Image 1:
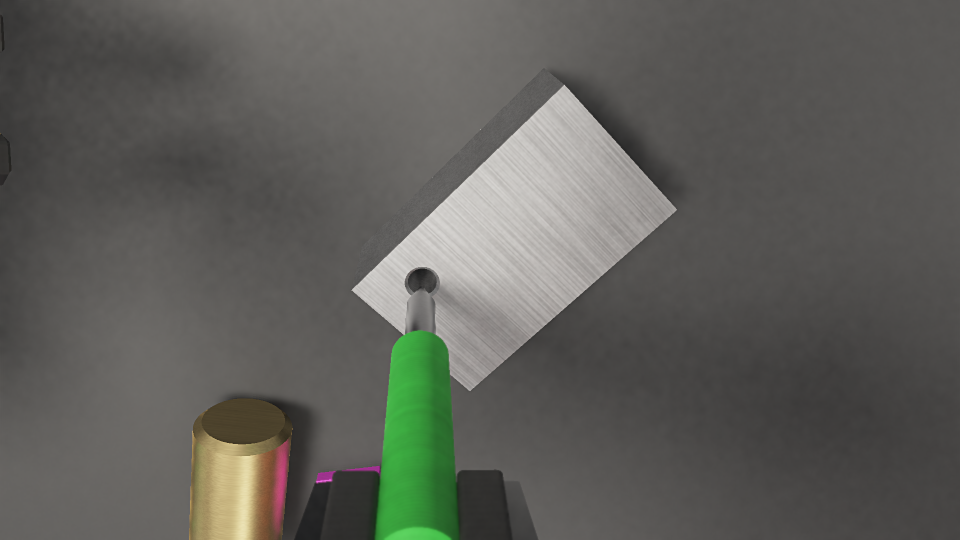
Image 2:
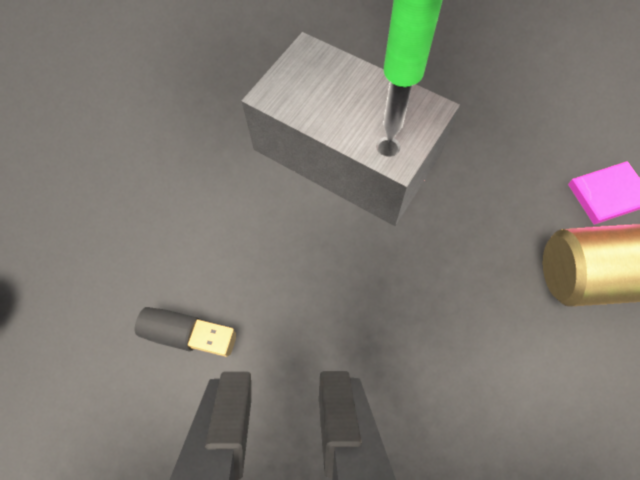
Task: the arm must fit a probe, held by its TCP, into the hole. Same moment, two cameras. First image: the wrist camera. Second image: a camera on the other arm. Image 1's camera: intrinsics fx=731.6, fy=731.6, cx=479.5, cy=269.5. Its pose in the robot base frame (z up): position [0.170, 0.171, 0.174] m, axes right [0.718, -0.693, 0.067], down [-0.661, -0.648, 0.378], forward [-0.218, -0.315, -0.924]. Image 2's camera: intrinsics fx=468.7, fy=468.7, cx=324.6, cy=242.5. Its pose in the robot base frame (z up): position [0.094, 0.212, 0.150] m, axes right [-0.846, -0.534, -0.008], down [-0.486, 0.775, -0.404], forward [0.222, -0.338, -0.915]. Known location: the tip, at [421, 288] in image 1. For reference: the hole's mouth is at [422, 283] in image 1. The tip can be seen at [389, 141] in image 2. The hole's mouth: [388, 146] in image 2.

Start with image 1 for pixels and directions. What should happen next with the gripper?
It's lined up and straight, so push it straight in.
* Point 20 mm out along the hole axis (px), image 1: [421, 323]
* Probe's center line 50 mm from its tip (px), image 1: [419, 421]
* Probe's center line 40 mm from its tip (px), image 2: [410, 38]
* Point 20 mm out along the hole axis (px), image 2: [396, 104]
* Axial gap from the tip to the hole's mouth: 3.0 mm
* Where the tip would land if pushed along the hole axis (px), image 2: [388, 147]
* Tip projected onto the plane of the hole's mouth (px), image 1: [421, 282]
